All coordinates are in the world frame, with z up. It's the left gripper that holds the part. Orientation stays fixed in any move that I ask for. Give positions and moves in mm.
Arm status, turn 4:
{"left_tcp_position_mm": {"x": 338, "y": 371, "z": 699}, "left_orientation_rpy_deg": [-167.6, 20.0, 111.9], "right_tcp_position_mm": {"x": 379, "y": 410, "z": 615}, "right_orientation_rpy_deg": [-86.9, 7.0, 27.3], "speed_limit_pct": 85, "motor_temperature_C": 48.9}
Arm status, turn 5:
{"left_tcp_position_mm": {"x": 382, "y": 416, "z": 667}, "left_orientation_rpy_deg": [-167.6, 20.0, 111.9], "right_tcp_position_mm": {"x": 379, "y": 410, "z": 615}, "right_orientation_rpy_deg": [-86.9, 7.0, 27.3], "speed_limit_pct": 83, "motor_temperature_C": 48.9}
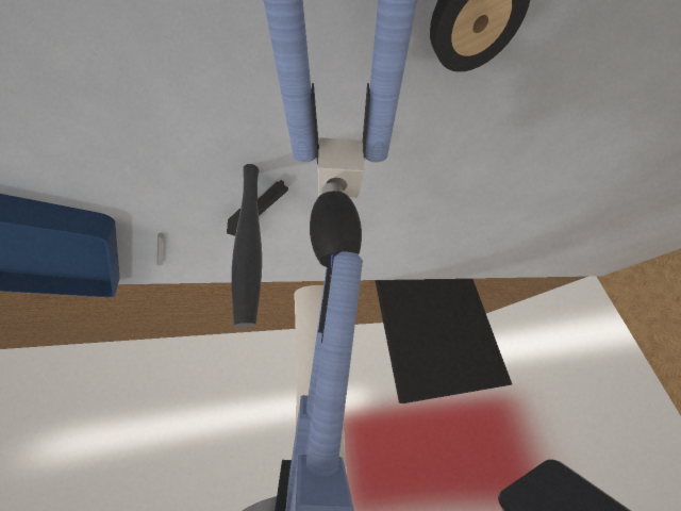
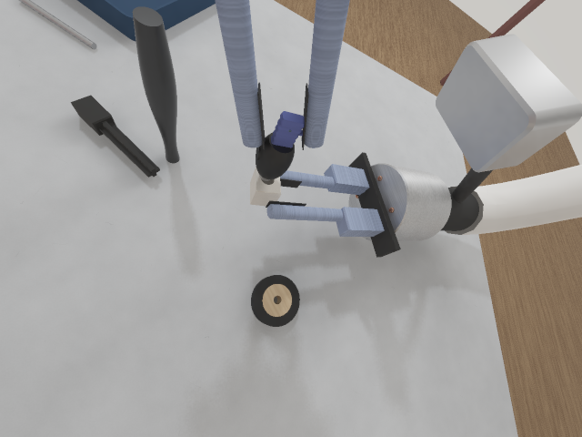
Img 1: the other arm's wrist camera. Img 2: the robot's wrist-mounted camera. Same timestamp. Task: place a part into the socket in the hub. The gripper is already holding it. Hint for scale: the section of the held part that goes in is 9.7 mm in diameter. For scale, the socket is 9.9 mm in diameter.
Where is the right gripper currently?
{"x": 379, "y": 410, "z": 615}
